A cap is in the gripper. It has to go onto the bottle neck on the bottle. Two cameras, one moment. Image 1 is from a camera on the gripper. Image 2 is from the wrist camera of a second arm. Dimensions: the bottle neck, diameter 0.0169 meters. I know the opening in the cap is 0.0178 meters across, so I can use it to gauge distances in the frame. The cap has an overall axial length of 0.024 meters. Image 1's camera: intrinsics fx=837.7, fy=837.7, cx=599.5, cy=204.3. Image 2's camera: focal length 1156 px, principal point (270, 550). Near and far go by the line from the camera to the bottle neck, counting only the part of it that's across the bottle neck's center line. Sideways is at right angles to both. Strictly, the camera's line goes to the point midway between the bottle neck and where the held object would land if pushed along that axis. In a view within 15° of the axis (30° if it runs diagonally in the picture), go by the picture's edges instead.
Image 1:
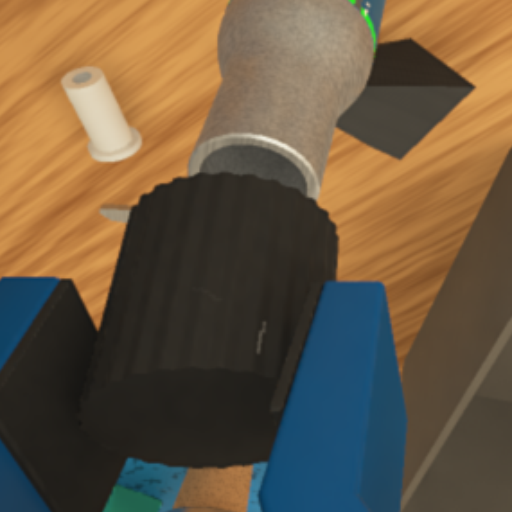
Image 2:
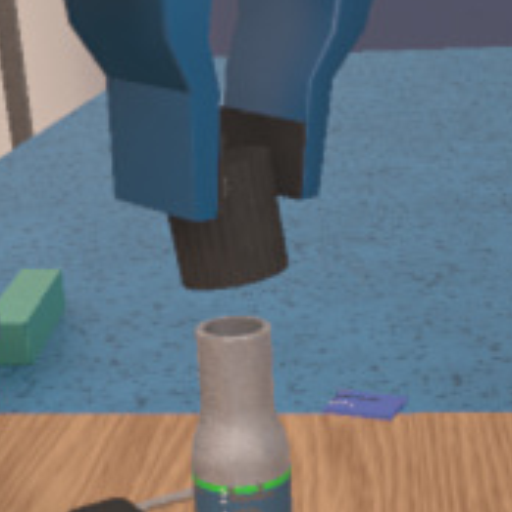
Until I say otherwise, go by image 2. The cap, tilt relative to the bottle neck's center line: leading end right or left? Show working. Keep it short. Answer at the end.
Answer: Leading end at (235, 274)
10 mm back along its center line: (226, 228)
If it were straight, that would be at (232, 227)
The difference has a component of 6.4 px left
At about 4.7 px/mm, that's 6.4 / 4.7 = 1.4 mm
Its back end leans asin(1.4 / 10) = 8° that way, so its leading end points right
So: Right
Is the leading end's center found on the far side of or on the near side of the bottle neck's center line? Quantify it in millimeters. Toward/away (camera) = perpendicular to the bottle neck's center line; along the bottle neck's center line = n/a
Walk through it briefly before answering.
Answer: Image 2: leading end at (235, 274), bottle neck at (233, 326)
Image 1: leading end at (237, 236), bottle neck at (254, 183)
Let g be the gap along the axis, d the offset away from image 2's camera, and s the offset to the right in image 2
s ≈ 1.2 mm
In image 2 it looks 11.2 mm out along the axis: 0.95 g + 0.3 d = 11.2
In image 1 it looks 6.7 mm out along the axis: 0.71 g + 0.65 d - 0.26 s = 6.7
Solving: g = 12.8 mm, d = -3.2 mm
So: Near side, 3.2 mm
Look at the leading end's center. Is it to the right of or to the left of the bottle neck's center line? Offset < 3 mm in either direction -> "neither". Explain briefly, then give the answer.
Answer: Leading end at (235, 274), bottle neck at (233, 326)
Gap along the axis ≈ 12.8 mm
Pushed straight on, it lands at (238, 330)
Its miss has a component of 5.3 px right
Scale that way ≈ 4.48 px/mm
Offset = 5.3 / 4.48 = 1.2 mm
So: neither
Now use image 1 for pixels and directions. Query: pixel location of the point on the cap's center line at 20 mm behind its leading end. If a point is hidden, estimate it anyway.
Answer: (213, 385)
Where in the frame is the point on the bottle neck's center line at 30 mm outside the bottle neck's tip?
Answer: (193, 369)
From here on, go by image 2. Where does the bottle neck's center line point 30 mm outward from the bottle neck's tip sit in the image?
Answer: (225, 190)
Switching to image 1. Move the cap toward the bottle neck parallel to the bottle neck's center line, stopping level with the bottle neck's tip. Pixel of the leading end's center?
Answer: (259, 166)
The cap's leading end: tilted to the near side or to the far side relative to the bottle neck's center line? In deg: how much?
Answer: Near side, 4°
